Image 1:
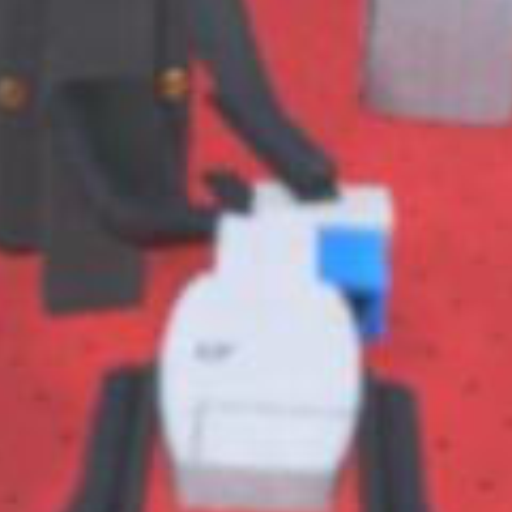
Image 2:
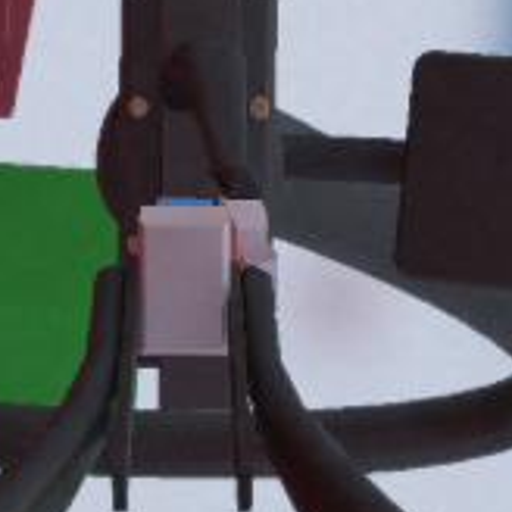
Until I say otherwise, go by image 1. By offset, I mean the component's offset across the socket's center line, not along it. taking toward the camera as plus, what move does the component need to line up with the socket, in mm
-11.6 mm
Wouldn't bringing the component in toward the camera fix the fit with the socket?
No
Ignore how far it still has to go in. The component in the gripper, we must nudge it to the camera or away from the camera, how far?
Away from the camera, 11.6 mm.
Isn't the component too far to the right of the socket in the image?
No
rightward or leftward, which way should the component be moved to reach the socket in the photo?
rightward
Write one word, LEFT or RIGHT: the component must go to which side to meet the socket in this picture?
RIGHT
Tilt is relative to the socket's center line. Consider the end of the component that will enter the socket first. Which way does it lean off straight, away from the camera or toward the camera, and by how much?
Toward the camera, 4°
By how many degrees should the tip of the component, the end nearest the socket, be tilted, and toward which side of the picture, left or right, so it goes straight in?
2° to the left
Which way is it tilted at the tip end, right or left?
right
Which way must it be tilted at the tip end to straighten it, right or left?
left
